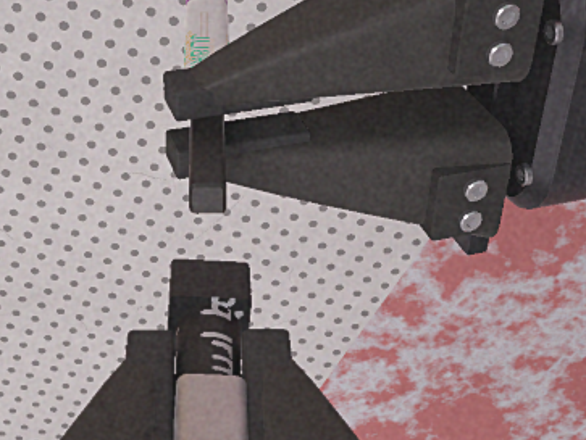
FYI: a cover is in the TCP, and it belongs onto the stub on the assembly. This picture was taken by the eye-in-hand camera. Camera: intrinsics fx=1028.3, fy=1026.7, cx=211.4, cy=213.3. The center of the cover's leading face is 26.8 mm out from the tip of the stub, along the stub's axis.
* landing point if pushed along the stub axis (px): (207, 195)
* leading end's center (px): (208, 289)
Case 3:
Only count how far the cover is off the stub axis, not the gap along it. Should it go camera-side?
No.
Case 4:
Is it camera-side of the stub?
Yes.
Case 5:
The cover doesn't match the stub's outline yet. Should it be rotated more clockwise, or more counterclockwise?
It should be rotated more counterclockwise.
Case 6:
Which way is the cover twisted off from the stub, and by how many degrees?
Clockwise, 4°
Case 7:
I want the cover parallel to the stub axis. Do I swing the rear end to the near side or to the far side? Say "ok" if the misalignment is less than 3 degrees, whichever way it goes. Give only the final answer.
ok
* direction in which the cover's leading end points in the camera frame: [-0.01, -0.58, 0.81]
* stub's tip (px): (207, 200)
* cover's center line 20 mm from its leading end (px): (208, 378)
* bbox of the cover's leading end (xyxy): [167, 257, 250, 320]
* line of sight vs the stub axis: 35 degrees
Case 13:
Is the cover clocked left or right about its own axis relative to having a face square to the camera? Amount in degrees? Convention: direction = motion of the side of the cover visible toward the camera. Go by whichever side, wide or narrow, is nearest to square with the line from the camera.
4 degrees right
